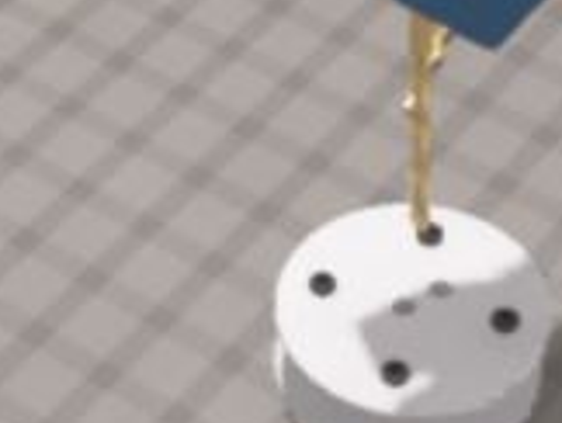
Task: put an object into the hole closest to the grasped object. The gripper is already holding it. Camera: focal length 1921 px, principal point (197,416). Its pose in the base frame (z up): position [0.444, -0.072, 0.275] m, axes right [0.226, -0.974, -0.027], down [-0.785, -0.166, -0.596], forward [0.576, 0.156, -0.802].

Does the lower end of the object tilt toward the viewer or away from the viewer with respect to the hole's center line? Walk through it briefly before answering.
If it were straight, the object would be seen about 42° from end-on
It's seen about 49° from end-on
Its rear end leans 49 - 42 = 7° away from the viewer, so its lower end points toward the viewer
Final answer: Toward
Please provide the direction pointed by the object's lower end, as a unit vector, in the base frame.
[-0.11, -0.07, -0.99]
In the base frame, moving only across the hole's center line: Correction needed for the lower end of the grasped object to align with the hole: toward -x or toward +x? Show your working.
Move to the right ≈ -1.2 mm, along [0.09, -1.00, 0.00]
Move away from the viewer ≈ 1.8 mm, along [1.00, 0.09, 0.00]
x: -1.2 × 0.09 + 1.8 × 1.0 = 1.7 mm
Final answer: +x
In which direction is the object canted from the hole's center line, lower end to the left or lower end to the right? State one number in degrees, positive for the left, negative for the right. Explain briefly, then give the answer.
Lower end at (418,226)
30 mm back along its center line: (420,76)
If it were straight, that would be at (431,92)
The difference has a component of 12.2 px to the left
At about 6.62 px/mm, that's 12.2 / 6.62 = 1.8 mm
Its rear end leans asin(1.8 / 30) = 3° that way, so its lower end points to the right
Final answer: -3
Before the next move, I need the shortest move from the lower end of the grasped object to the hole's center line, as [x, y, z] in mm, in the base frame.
[1.7, 1.4, 0.0]
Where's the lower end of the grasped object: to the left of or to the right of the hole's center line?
Right
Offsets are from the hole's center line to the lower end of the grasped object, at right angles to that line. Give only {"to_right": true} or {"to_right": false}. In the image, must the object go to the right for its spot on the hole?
{"to_right": false}
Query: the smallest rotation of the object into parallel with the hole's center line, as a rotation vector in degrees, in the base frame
[4, -6, 0]
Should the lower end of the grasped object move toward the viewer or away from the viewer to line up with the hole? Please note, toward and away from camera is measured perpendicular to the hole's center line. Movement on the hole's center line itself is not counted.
Away
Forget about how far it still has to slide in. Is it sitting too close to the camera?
Yes
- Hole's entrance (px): (403,306)
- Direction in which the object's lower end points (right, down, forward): [0.07, 0.69, 0.72]
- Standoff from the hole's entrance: 22.8 mm
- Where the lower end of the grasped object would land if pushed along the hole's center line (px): (410,315)
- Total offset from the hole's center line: 2.2 mm
